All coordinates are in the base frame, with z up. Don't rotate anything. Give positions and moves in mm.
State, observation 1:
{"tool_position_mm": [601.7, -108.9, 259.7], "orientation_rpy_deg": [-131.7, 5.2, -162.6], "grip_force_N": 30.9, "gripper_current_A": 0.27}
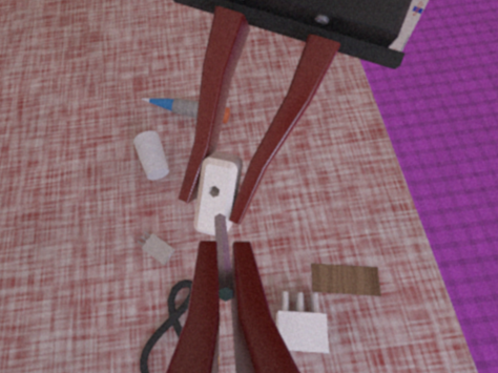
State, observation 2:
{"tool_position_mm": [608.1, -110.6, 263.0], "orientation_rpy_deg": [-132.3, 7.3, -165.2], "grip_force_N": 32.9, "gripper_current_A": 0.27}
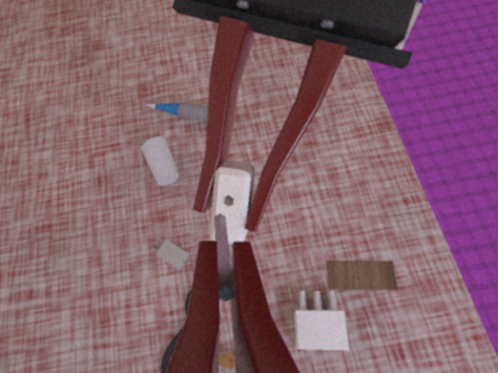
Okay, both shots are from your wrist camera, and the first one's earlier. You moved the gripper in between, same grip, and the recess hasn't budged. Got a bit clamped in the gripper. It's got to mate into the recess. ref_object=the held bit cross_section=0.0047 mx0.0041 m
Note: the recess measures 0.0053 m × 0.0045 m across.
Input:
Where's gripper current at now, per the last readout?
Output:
0.27 A
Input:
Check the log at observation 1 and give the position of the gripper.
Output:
[601.7, -108.9, 259.7]
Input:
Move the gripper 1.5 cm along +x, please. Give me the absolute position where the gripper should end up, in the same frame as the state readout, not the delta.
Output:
[623.1, -110.6, 263.0]
